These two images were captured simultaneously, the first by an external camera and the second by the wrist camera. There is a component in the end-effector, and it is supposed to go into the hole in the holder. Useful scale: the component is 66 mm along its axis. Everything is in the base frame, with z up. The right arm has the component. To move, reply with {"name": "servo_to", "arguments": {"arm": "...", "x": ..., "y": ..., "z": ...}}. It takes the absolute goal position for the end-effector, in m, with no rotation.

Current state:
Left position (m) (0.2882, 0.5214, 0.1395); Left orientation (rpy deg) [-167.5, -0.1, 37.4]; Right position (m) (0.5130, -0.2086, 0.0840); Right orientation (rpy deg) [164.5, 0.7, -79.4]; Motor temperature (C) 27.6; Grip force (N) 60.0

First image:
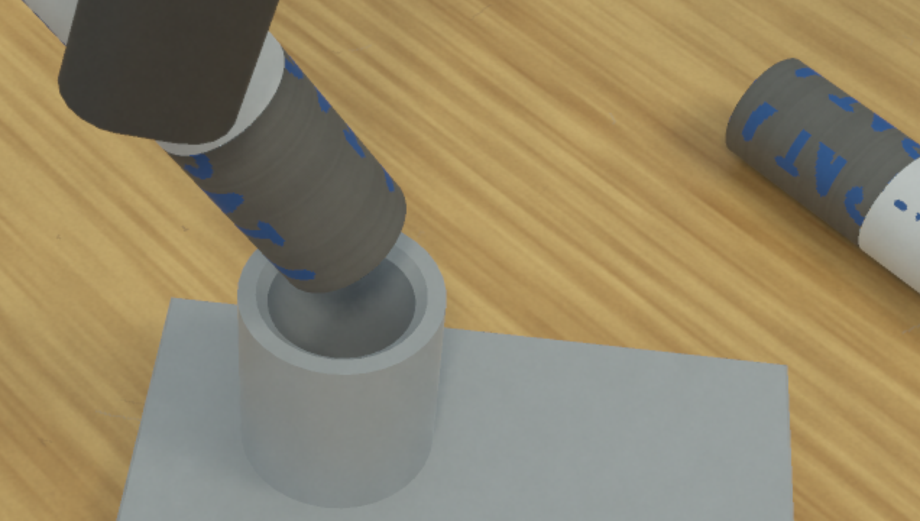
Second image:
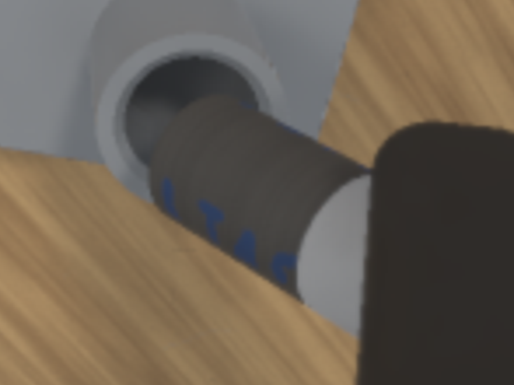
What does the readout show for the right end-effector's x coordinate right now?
0.5130 m
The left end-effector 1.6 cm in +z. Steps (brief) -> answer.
Now at (0.2882, 0.5214, 0.1395)
Move by (0.0000, 0.0000, 0.0160)
x: 0.2882 + 0.0000 = 0.2882
y: 0.5214 + 0.0000 = 0.5214
z: 0.1395 + 0.0160 = 0.1555
Answer: {"name": "servo_to", "arguments": {"arm": "left", "x": 0.2882, "y": 0.5214, "z": 0.1555}}
